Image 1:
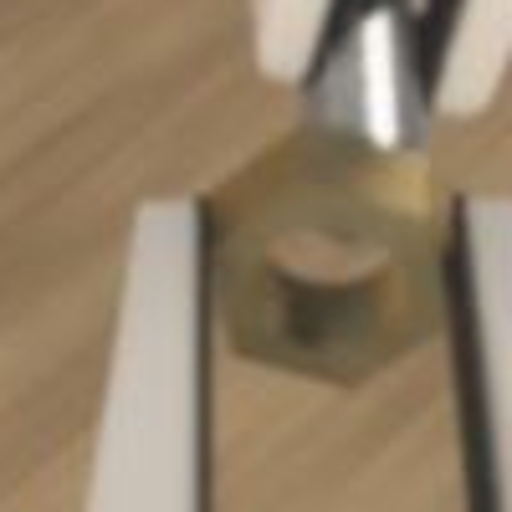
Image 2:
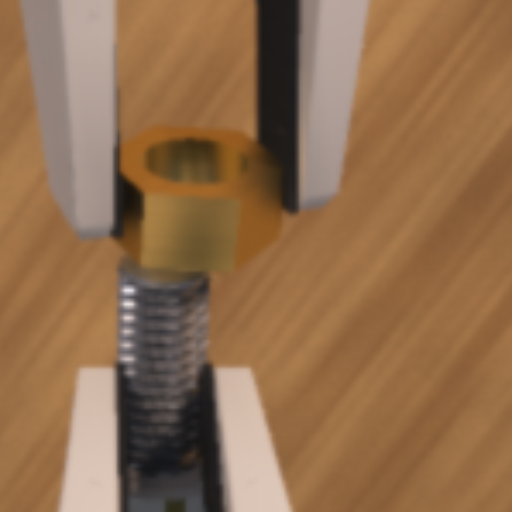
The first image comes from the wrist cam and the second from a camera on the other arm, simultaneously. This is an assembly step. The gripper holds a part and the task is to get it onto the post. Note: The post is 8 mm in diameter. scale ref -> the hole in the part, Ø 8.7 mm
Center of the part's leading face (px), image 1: (329, 222)
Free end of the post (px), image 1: (365, 200)
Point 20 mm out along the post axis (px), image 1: (375, 416)
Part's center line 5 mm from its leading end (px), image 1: (328, 270)
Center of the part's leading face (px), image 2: (189, 235)
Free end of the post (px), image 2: (164, 262)
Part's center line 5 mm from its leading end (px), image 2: (193, 181)
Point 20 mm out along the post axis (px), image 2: (169, 31)
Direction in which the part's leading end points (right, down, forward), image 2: [-0.01, 0.84, 0.54]
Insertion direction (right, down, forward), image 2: [0.02, 0.85, 0.52]
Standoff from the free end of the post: 2.2 mm
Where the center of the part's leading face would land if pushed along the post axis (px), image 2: (189, 259)
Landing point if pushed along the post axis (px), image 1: (329, 200)
